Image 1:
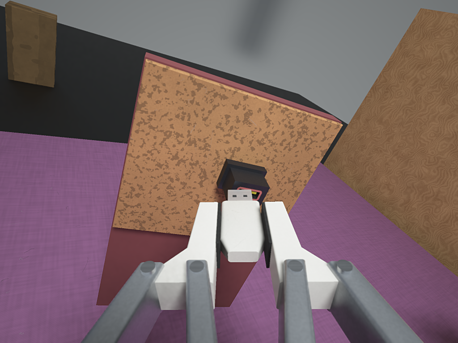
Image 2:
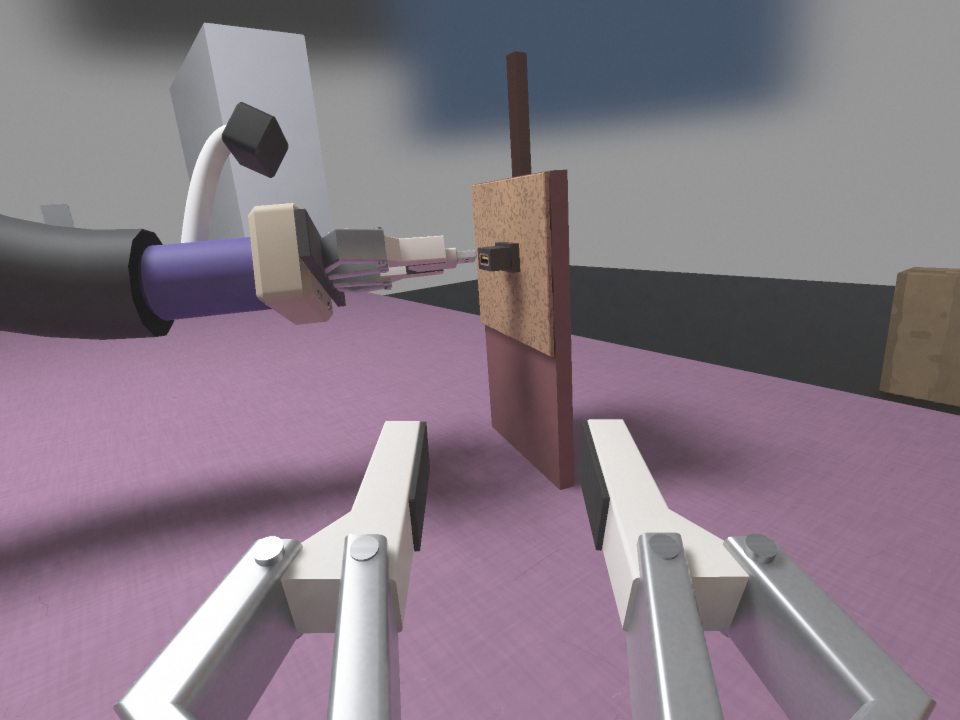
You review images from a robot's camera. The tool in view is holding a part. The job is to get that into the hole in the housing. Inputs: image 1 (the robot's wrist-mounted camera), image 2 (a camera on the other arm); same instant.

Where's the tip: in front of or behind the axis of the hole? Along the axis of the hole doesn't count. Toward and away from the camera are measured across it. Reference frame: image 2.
behind

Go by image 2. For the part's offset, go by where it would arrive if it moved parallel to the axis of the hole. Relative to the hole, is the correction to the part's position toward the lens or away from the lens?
Toward the lens

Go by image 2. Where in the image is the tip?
x=474, y=256

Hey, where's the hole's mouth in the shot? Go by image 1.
x=248, y=194

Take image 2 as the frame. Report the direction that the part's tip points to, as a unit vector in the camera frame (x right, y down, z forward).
[0.98, -0.12, 0.13]

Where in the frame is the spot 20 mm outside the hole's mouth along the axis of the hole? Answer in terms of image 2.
x=453, y=262

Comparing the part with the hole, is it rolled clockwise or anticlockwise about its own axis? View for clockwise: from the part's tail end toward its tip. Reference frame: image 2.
anticlockwise

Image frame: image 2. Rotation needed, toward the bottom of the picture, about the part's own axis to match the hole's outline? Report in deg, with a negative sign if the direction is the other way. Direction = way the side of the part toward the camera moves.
21

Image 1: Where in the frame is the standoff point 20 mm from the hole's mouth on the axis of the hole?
x=258, y=220

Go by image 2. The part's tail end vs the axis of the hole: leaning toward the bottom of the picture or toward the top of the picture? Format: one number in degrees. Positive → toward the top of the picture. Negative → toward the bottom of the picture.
0

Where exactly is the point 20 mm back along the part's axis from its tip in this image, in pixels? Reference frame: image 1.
x=240, y=218

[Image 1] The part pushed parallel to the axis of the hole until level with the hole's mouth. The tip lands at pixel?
x=238, y=189

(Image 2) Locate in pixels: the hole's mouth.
x=484, y=259

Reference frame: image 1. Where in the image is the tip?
x=239, y=193

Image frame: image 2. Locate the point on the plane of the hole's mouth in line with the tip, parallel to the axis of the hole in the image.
x=479, y=255

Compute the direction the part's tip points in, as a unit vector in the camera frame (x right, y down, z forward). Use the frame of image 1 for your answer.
[0.00, -0.51, 0.86]

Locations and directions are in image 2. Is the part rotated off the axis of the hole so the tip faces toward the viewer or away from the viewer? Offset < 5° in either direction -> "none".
toward

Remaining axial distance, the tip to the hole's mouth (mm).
3.3 mm

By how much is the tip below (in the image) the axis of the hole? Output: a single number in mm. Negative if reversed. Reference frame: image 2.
-2.6

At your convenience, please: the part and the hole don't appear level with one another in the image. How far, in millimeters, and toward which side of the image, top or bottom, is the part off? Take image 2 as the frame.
Toward the top, 2.6 mm

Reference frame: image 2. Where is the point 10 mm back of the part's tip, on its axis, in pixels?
x=459, y=257

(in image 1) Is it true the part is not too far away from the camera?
Yes
